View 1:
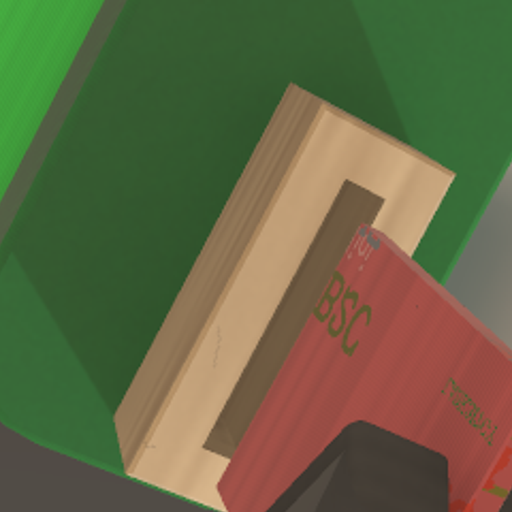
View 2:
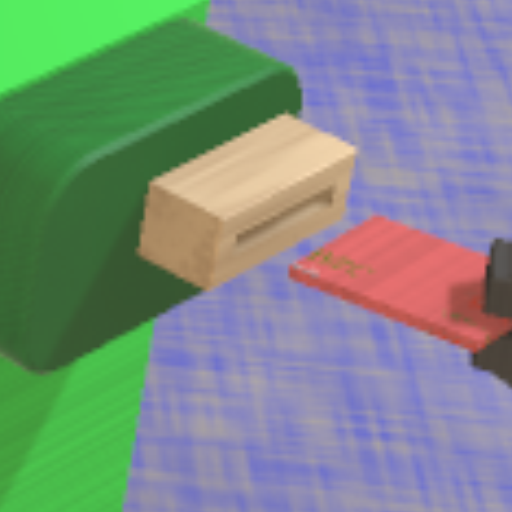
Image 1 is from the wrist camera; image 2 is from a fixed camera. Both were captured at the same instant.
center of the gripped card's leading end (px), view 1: [298, 359]
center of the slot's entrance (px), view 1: [293, 323]
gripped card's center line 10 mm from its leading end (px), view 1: [336, 412]
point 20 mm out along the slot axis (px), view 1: [350, 406]
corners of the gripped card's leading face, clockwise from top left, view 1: [361, 221], [383, 232], [238, 493], [215, 485]
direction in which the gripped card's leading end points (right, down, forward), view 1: [-0.36, -0.30, 0.88]
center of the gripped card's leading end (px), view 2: [331, 245]
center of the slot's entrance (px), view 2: [284, 219]
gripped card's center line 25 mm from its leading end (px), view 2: [477, 301]
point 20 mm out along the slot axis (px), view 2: [394, 275]
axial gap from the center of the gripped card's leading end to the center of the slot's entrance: 8.2 mm
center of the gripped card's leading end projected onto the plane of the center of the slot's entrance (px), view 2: [287, 222]
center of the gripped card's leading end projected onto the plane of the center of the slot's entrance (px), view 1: [278, 328]
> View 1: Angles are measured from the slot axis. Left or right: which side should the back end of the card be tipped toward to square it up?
Left
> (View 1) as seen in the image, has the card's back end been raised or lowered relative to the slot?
it's been lowered.
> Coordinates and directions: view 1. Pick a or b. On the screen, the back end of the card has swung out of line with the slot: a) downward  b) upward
a
